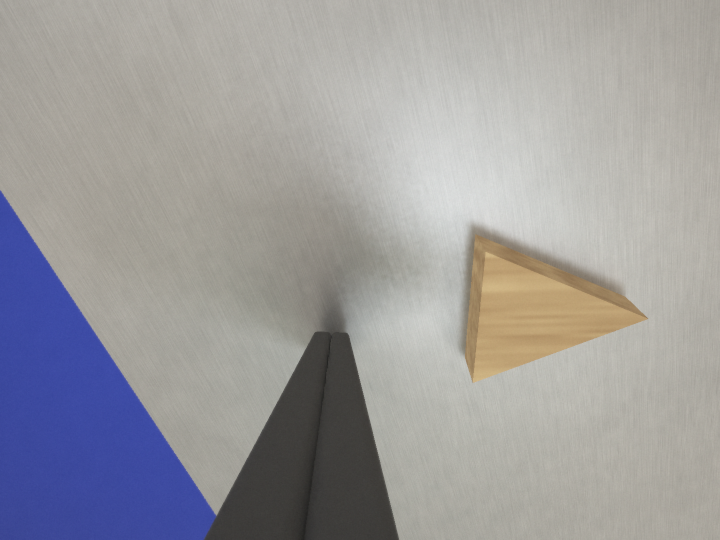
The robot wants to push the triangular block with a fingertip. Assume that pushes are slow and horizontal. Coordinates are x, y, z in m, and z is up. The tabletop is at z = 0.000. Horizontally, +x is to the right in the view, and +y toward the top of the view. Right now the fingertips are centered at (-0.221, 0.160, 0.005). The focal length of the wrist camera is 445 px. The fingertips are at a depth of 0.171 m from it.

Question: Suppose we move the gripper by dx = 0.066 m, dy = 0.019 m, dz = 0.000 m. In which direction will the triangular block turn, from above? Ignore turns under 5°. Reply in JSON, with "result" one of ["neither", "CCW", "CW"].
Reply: {"result": "neither"}

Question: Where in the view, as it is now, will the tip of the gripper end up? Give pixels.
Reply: (511, 306)
